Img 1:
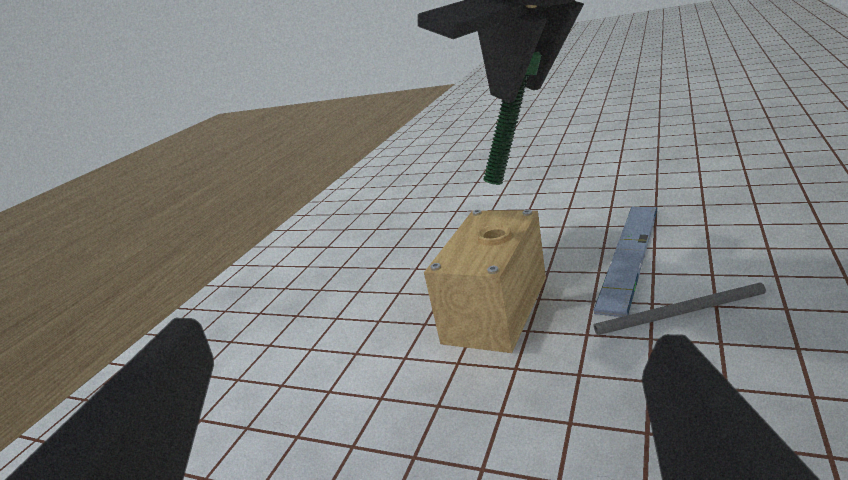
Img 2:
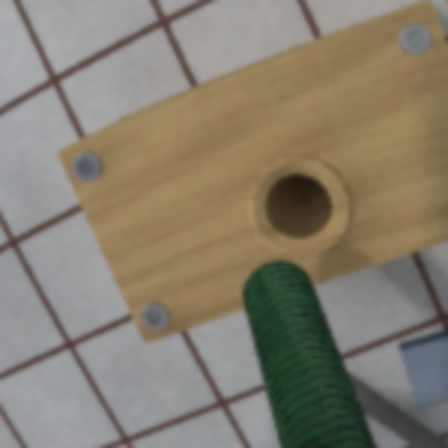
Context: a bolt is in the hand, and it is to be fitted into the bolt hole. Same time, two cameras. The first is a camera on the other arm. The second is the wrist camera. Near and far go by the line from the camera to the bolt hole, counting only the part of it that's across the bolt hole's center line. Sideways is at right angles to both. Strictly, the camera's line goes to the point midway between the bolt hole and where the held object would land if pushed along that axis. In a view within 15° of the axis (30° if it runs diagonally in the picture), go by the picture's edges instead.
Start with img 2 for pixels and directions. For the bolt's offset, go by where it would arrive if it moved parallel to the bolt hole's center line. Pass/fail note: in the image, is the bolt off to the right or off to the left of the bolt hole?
Off to the right

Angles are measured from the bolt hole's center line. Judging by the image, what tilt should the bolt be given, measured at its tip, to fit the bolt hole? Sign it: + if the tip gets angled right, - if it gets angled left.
21.3°

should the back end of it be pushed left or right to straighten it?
left

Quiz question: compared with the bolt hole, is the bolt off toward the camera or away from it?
Away from it

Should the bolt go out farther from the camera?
No

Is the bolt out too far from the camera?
Yes

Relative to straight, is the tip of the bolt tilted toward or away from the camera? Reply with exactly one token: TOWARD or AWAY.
TOWARD

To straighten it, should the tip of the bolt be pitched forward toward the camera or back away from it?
The tip should be pitched back away from the camera.
